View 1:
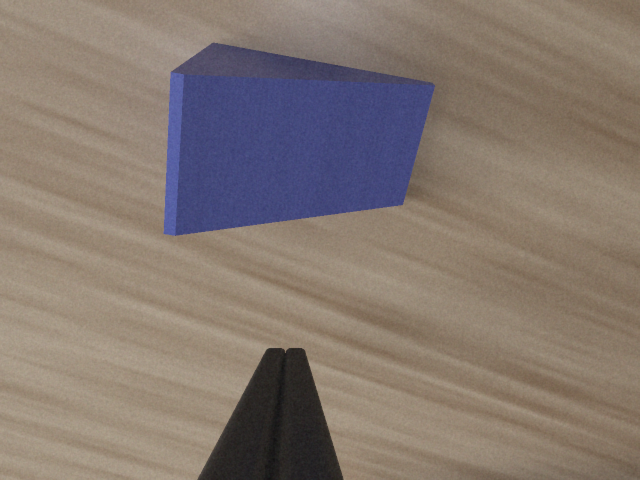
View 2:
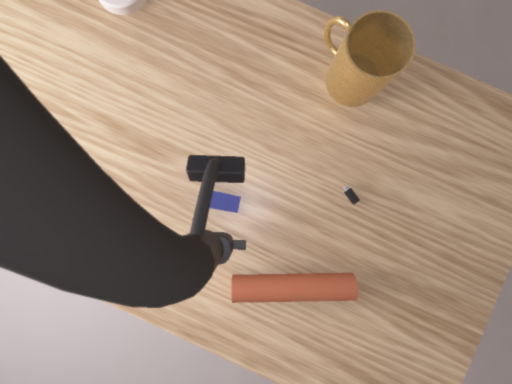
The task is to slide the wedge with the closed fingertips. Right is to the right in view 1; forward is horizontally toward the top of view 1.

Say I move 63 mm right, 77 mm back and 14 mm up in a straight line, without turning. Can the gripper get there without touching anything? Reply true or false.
false
